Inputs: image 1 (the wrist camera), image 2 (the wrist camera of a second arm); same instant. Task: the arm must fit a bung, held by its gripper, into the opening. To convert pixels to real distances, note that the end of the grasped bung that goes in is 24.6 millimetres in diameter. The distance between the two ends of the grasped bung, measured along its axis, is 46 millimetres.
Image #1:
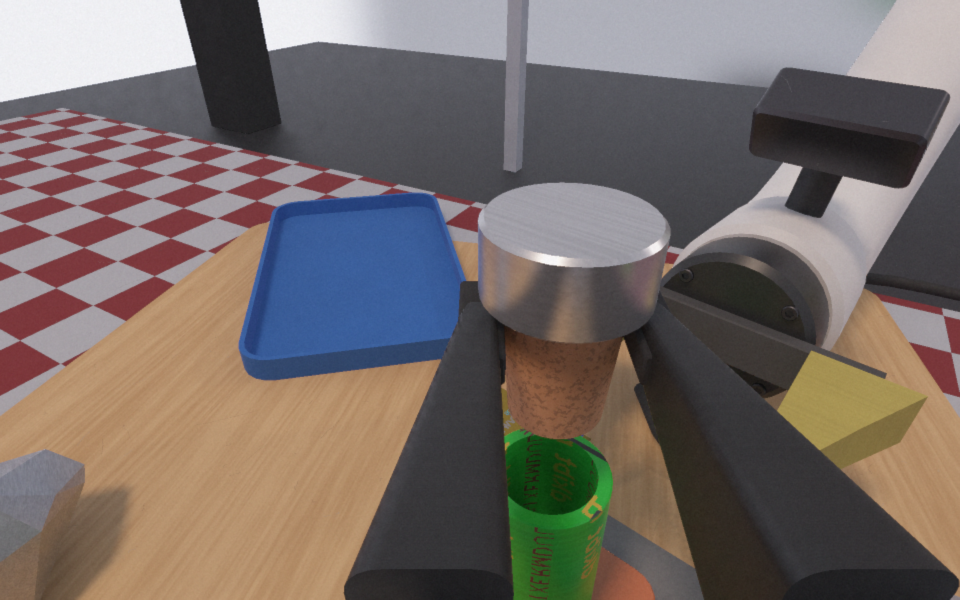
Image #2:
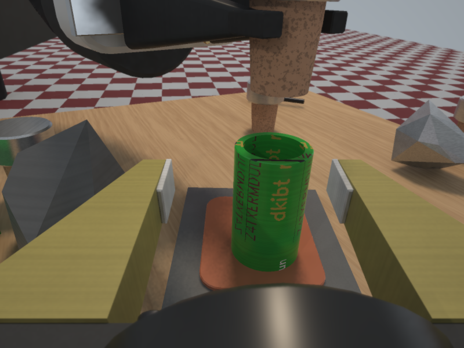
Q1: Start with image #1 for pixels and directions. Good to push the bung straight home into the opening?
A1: Yes. It's lined up and straight, so push it straight in.
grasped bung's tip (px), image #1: [554, 403]
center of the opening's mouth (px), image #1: [547, 471]
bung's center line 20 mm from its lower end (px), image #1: [561, 332]
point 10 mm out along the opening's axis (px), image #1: [550, 443]
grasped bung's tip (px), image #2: [279, 89]
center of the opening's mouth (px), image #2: [273, 146]
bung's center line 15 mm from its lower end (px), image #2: [283, 46]
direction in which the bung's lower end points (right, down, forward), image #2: [-0.03, 0.88, 0.48]
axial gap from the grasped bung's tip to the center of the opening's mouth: 22.9 mm
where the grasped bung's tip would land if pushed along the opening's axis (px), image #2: [273, 146]
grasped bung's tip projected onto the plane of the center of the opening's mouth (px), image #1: [548, 471]
